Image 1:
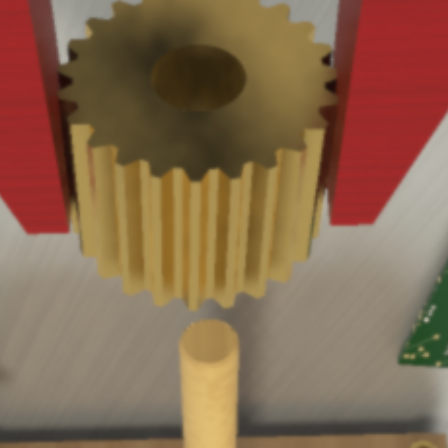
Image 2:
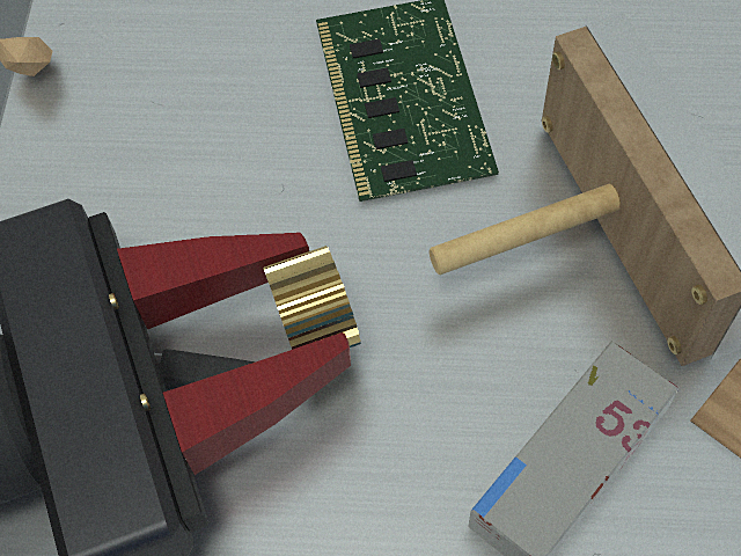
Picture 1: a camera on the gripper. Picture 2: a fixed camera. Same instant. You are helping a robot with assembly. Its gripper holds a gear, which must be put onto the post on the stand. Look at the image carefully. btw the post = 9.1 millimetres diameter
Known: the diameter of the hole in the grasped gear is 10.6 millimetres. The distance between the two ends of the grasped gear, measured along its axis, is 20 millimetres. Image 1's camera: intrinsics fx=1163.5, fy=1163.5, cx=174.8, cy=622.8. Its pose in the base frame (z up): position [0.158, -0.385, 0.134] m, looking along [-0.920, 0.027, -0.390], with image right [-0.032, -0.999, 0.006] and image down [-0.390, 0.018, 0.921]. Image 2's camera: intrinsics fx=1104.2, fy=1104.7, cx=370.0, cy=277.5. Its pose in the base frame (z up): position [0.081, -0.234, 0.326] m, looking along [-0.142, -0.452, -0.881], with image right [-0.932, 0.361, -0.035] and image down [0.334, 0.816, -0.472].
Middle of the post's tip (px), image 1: (209, 341)
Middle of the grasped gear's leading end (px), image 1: (196, 212)
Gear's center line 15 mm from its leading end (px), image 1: (197, 115)
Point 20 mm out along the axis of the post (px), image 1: (208, 251)
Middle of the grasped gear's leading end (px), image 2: (343, 294)
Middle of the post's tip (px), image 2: (433, 261)
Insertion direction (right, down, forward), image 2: [0.93, -0.33, 0.14]
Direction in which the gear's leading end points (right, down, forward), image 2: [0.94, -0.33, 0.09]
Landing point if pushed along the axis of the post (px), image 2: (436, 261)
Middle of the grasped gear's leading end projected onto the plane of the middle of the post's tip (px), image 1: (199, 356)
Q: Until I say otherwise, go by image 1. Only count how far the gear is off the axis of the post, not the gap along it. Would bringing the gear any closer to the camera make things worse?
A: Yes
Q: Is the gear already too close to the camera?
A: Yes
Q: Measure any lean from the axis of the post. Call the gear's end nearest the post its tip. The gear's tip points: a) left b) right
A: a
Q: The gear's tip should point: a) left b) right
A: b
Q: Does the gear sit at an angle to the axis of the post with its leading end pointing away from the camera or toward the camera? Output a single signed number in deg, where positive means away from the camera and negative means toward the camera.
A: -3
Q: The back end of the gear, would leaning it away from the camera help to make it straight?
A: No
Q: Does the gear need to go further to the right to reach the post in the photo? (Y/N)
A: Y
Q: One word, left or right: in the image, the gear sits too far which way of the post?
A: left
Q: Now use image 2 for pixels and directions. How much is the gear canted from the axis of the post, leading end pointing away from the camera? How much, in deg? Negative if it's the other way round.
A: -3
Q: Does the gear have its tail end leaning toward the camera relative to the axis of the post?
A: No
